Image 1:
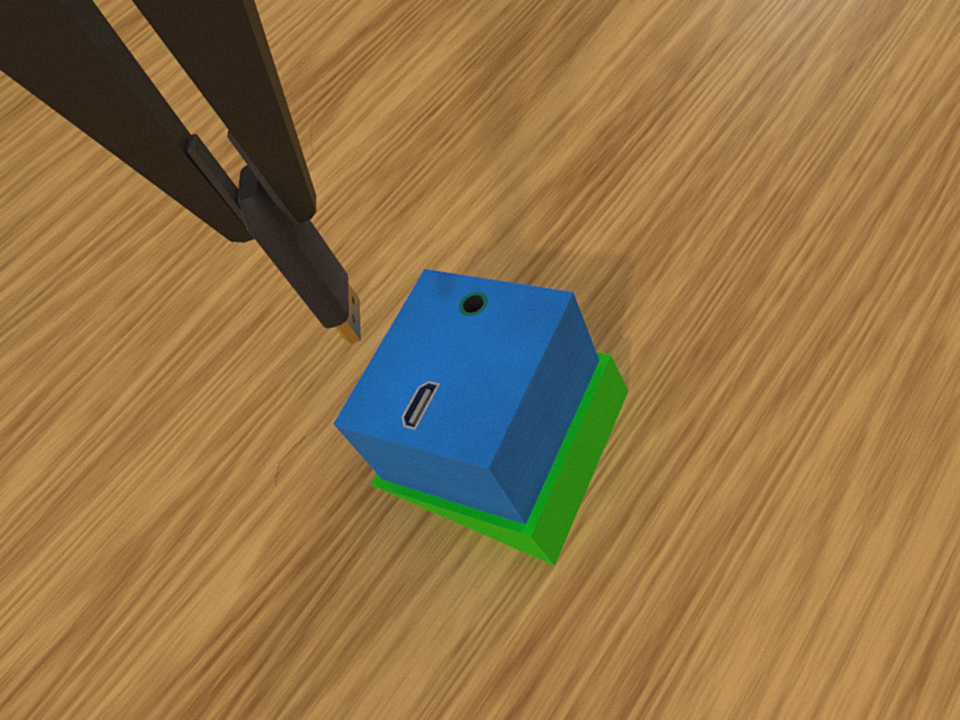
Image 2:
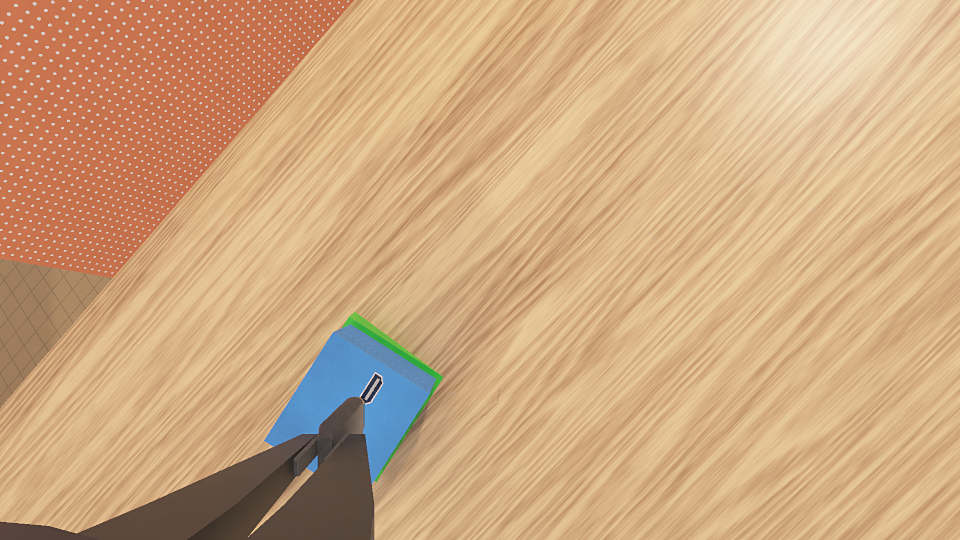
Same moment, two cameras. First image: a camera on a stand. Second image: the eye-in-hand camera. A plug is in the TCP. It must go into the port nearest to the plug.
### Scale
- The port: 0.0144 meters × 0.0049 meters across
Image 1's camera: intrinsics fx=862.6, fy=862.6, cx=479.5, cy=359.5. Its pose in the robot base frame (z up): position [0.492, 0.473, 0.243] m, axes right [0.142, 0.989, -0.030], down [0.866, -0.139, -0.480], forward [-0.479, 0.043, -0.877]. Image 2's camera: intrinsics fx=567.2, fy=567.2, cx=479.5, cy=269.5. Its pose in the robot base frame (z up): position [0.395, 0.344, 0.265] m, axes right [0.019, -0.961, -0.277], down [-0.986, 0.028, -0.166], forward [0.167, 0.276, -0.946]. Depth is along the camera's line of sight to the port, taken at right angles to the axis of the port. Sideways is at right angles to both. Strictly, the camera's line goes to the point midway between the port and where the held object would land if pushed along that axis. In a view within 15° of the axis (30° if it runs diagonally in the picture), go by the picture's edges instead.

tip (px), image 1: (352, 322)
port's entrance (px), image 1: (418, 404)
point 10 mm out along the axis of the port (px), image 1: (405, 384)
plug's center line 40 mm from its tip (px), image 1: (270, 212)
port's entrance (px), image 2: (371, 389)
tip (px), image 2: (359, 414)
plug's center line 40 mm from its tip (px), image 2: (332, 446)
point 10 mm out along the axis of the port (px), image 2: (367, 394)
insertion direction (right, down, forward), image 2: [0.01, -0.01, 1.00]
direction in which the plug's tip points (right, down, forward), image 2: [0.00, 0.00, 1.00]
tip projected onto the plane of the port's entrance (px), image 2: (377, 392)
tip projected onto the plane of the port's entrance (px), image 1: (410, 402)

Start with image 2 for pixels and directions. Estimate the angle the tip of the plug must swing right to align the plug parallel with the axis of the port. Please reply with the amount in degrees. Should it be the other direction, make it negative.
0

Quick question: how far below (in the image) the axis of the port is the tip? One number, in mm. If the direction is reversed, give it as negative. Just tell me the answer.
1.4

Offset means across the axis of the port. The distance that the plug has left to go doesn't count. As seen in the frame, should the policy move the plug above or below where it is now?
Above

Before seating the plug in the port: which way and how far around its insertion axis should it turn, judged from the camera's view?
clockwise 33°

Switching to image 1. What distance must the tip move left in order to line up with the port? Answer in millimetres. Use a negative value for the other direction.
-1.7

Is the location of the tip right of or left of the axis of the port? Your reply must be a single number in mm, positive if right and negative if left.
-1.7

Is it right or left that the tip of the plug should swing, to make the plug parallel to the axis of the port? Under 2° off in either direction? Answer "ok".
ok
